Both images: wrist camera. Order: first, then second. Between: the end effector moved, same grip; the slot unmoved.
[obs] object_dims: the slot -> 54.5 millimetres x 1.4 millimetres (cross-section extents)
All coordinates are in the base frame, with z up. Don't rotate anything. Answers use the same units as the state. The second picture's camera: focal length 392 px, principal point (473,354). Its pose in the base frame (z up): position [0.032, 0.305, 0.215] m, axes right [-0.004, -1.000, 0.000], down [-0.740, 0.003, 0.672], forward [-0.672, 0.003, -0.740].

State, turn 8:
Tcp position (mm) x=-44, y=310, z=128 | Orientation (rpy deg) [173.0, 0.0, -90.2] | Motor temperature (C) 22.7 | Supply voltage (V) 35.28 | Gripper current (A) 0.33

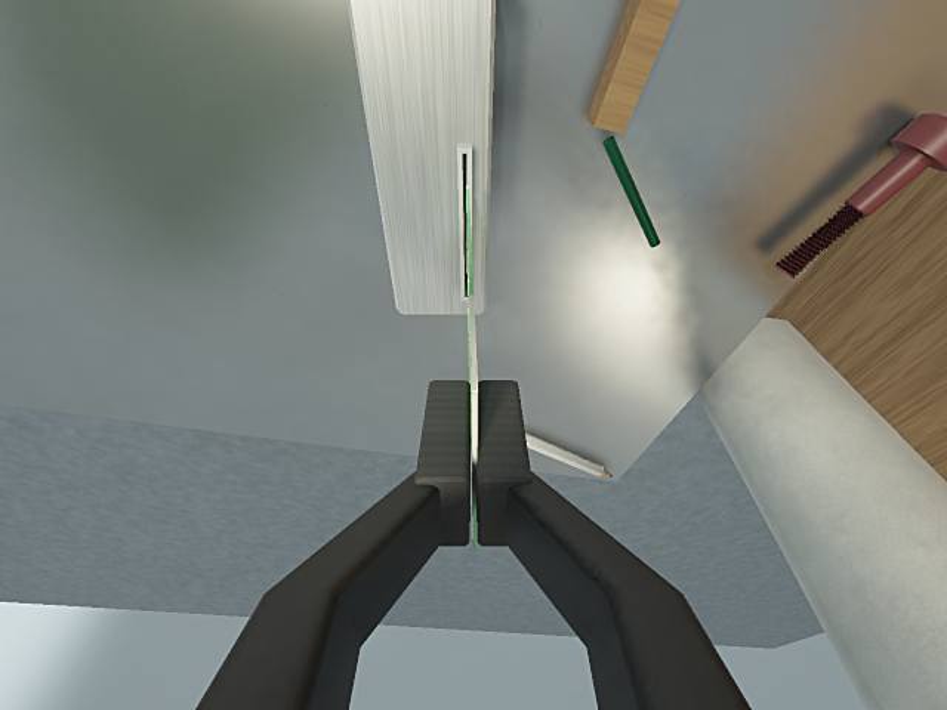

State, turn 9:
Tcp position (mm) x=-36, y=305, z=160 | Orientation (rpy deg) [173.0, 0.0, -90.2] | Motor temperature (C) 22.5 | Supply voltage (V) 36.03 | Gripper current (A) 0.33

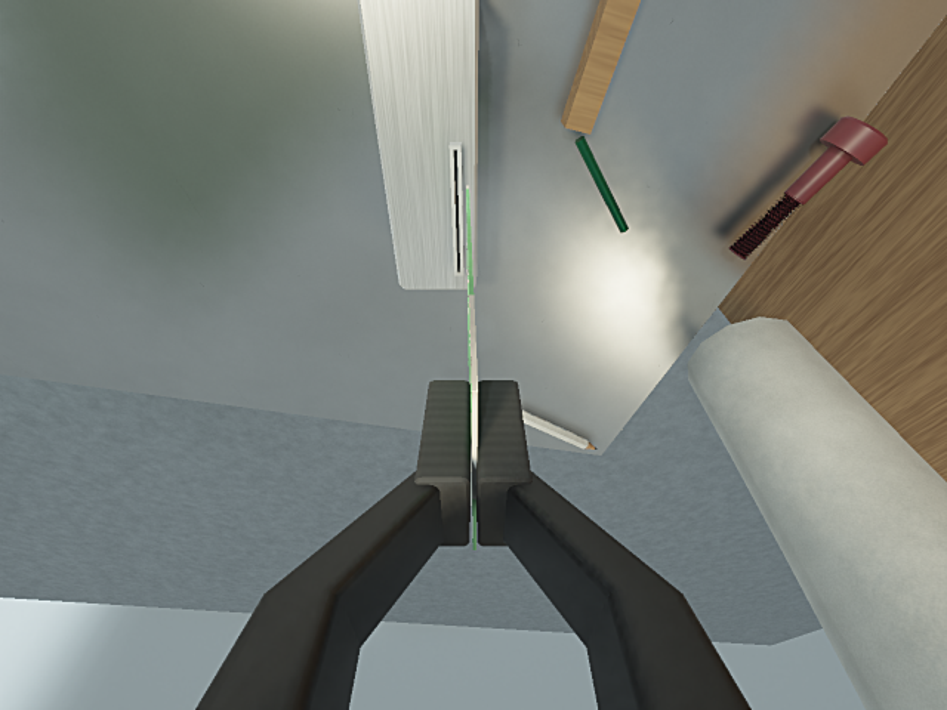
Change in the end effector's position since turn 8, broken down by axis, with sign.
x=8, y=-5, z=32
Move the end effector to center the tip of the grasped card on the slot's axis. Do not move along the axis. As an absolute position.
x=-38, y=310, z=160
